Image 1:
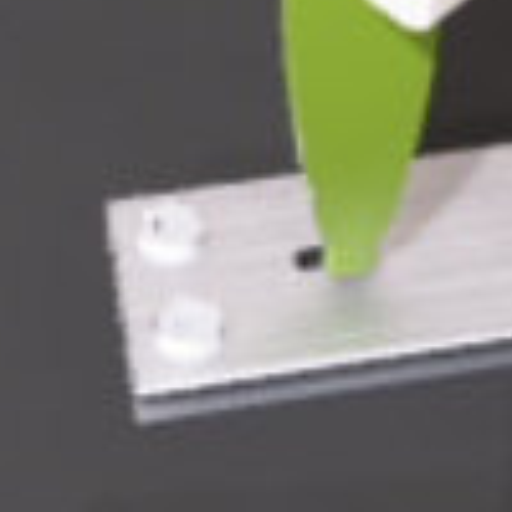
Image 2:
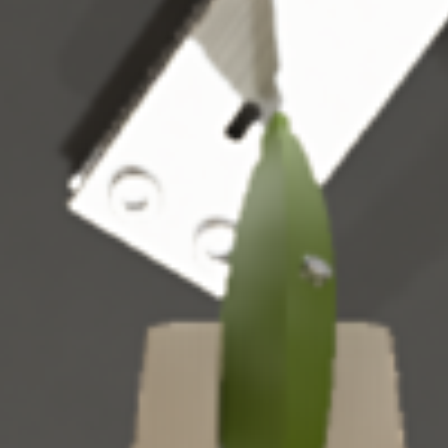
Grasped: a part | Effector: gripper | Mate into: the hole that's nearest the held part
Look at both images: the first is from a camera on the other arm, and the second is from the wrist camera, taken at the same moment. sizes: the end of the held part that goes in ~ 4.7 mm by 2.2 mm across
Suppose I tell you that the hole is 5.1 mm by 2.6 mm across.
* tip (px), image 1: (349, 266)
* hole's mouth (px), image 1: (321, 257)
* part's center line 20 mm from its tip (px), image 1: (355, 122)
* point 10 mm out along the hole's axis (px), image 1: (323, 189)
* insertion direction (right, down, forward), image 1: [-0.01, 0.60, 0.80]
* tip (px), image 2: (274, 130)
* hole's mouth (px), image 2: (241, 122)
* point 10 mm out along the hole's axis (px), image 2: (240, 164)
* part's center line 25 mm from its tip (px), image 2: (275, 245)
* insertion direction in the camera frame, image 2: [0.00, -0.33, 0.94]
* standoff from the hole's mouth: 2.0 mm
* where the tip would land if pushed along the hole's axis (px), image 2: (274, 121)
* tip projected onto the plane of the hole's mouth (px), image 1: (348, 279)

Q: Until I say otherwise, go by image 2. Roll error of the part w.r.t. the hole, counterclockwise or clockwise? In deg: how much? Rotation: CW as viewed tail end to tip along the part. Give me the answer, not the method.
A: 2 degrees counterclockwise

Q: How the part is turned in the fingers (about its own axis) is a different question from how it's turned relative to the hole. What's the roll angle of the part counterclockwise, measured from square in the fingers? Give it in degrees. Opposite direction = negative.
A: -32
